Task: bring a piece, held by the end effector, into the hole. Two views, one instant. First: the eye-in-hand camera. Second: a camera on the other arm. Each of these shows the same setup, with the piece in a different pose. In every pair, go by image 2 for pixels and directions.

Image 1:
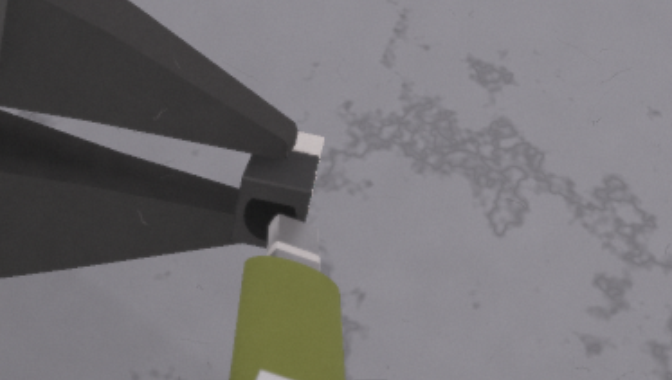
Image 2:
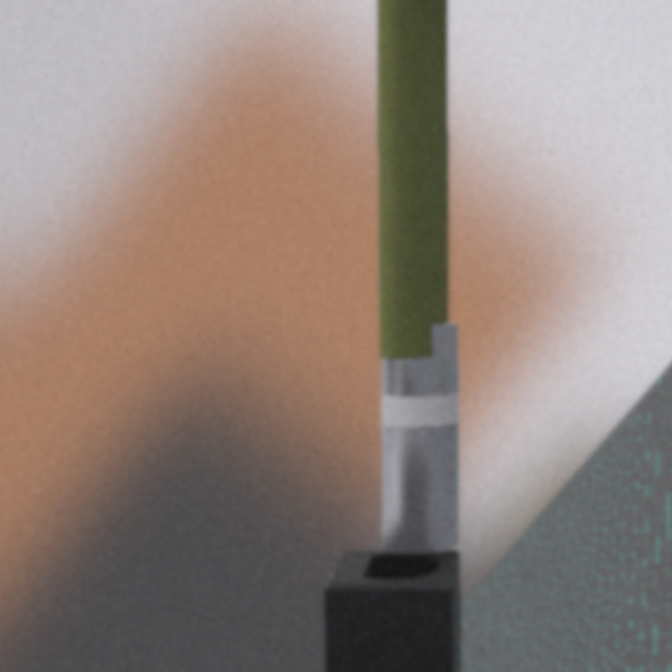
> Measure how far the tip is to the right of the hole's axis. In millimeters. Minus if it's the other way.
2.1
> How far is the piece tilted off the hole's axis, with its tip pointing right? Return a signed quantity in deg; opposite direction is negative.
0
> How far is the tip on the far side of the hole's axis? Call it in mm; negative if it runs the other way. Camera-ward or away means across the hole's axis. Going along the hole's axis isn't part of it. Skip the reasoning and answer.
4.3
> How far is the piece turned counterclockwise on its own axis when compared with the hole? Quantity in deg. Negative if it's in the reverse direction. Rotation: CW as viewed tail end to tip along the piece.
-10
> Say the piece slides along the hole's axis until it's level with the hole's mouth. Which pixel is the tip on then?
(416, 552)
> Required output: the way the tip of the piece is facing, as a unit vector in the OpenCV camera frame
[0.00, 1.00, 0.05]
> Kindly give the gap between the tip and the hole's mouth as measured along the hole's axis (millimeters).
0.7 mm

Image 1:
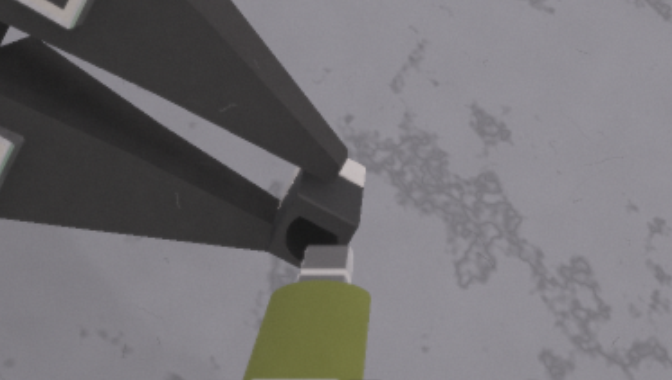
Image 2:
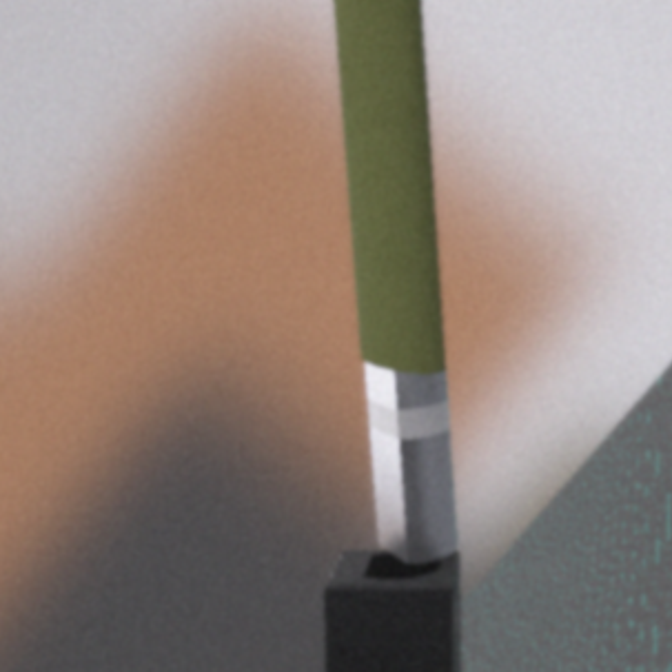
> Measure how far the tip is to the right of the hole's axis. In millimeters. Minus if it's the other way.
2.0
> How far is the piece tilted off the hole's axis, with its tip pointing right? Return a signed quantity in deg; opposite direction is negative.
3
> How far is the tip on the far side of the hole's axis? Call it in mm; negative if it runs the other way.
4.1
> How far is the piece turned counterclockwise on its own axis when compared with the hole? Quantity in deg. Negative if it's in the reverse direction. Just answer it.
30
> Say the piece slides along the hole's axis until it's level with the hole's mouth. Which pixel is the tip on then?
(415, 553)
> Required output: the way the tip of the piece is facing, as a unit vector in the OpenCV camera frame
[0.05, 0.98, 0.17]
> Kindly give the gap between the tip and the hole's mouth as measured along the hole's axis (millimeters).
0.3 mm

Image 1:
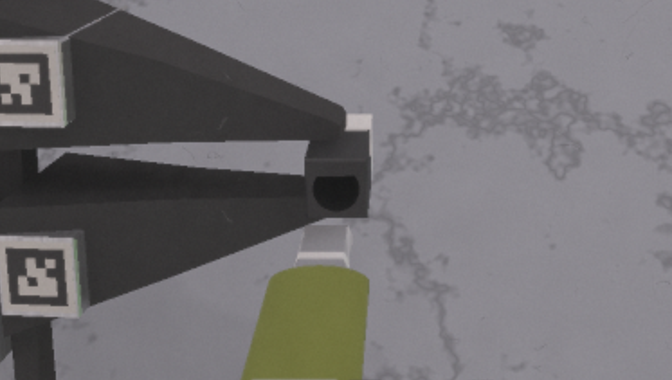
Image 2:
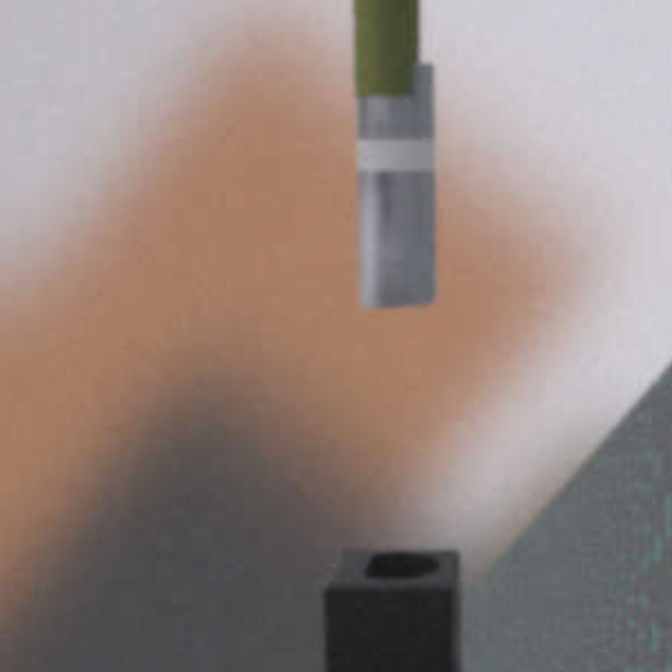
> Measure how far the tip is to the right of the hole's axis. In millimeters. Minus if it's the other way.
0.0
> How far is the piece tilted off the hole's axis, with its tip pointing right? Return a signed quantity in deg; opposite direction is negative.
0
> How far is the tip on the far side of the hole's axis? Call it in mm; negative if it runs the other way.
0.0
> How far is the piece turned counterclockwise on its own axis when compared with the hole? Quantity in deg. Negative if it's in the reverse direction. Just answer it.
0
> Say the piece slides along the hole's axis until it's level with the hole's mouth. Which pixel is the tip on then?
(394, 565)
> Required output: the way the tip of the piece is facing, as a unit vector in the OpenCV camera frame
[0.00, 0.99, 0.14]
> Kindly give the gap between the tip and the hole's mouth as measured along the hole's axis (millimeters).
25.4 mm
